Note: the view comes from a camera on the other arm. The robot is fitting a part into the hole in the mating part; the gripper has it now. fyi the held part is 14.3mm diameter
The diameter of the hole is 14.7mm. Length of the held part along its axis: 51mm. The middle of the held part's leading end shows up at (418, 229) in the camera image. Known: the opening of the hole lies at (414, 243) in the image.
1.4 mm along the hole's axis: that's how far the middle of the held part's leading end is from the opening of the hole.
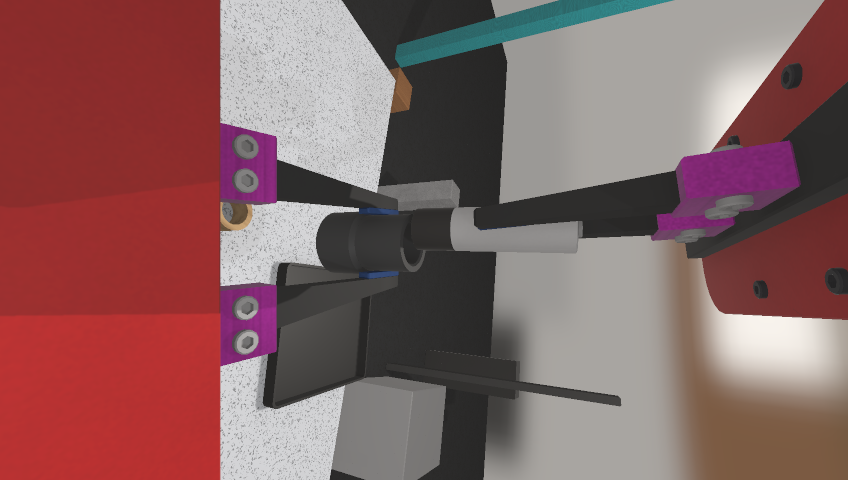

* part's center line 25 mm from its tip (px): (491, 229)
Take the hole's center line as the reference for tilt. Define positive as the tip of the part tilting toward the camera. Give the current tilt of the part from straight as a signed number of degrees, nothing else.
4
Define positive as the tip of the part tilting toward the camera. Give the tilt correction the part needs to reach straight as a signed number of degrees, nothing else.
-4
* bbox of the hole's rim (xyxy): [404, 221, 422, 264]
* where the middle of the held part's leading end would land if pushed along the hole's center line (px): (414, 229)
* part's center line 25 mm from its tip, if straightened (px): (490, 228)
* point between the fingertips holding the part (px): (485, 227)
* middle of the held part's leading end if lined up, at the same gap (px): (417, 243)
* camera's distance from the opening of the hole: 12.1 cm
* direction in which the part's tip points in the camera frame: [-0.94, -0.01, 0.35]
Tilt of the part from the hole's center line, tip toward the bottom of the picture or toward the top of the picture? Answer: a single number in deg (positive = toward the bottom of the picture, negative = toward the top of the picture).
-1
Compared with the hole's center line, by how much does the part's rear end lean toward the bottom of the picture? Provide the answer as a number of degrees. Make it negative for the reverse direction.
1
